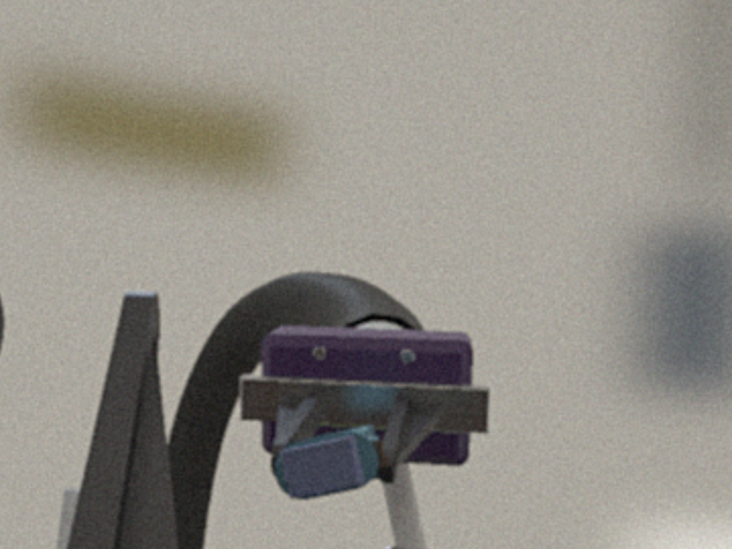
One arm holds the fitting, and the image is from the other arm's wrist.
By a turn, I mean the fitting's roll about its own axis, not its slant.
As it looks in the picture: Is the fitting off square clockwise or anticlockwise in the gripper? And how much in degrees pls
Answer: 15° anticlockwise

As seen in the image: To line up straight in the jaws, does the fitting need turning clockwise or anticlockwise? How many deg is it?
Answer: 15° clockwise

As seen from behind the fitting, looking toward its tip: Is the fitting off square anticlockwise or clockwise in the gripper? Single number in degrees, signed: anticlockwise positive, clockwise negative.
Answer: -15

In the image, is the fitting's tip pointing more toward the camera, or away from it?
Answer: toward
